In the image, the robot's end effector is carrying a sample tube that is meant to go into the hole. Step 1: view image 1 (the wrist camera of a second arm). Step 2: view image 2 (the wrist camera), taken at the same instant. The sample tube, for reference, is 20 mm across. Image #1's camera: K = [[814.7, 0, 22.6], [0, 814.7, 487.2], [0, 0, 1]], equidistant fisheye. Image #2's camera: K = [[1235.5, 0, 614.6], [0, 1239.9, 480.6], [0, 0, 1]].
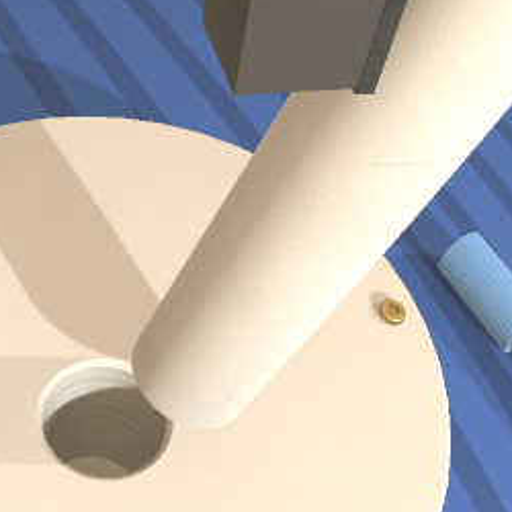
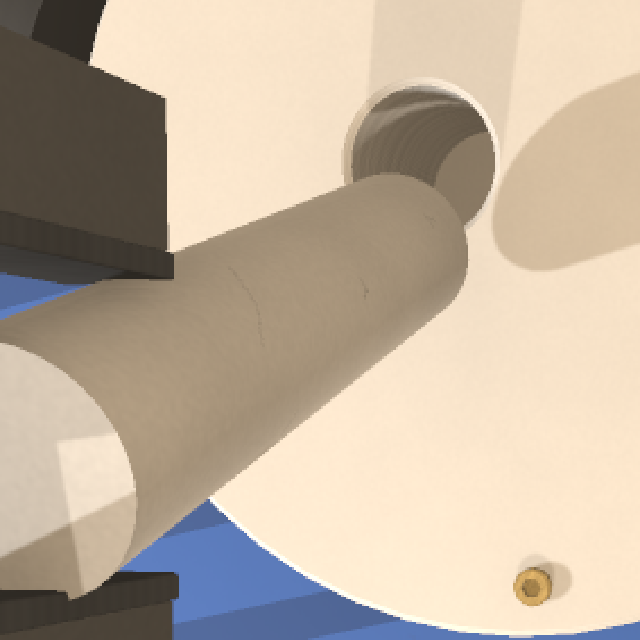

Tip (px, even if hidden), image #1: (187, 376)
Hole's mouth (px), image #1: (105, 417)
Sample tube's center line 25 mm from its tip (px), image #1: (259, 281)
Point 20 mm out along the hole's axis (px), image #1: (114, 353)
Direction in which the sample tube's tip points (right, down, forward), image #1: [-0.24, 0.41, 0.88]
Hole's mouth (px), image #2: (420, 162)
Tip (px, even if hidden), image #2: (398, 248)
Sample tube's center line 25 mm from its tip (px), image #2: (327, 290)
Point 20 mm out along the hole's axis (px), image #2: (367, 138)
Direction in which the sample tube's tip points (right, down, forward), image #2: [0.17, -0.36, 0.92]
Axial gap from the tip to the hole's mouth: 10.2 mm
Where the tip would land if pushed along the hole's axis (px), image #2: (423, 254)
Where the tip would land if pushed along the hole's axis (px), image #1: (178, 407)
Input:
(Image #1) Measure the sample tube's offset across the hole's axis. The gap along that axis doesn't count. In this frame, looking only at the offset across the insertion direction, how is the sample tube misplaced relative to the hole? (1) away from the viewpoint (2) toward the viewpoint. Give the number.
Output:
1
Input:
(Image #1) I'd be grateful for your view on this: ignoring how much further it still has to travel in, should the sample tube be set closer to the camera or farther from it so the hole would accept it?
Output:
closer
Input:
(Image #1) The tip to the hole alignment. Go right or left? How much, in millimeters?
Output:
Left, 11.7 mm
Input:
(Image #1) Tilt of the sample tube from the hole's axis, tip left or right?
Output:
Left
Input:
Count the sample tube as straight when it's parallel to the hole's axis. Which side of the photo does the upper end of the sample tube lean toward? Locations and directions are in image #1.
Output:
The right.
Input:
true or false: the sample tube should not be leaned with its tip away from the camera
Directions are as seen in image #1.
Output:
false
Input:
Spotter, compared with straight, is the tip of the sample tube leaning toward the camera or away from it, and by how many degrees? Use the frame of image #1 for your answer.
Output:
Toward the camera, 6°
